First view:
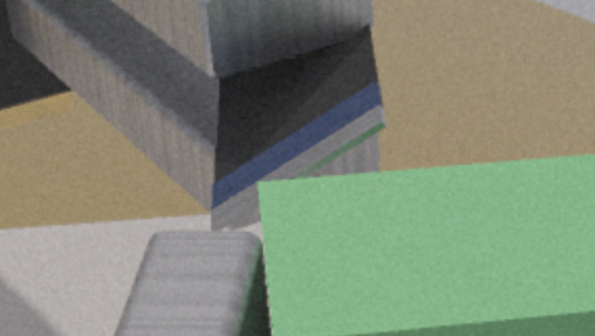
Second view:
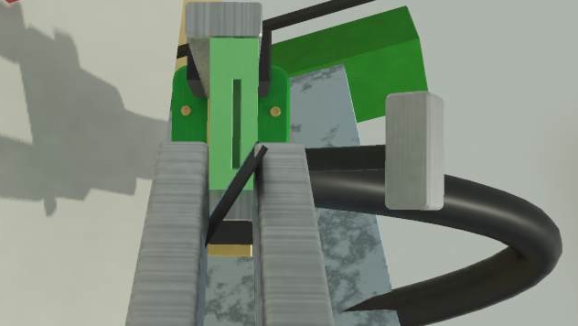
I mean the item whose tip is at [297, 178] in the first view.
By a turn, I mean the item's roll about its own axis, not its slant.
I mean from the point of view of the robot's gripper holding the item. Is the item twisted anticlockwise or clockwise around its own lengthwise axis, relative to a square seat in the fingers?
clockwise
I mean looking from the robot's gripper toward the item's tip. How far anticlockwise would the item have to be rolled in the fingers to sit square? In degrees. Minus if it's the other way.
32
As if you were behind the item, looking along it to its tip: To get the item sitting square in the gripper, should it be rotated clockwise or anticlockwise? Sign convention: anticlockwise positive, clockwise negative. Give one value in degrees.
32
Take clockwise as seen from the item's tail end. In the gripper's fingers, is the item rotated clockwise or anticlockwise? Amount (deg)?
clockwise, 32°
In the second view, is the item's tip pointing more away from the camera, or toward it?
away
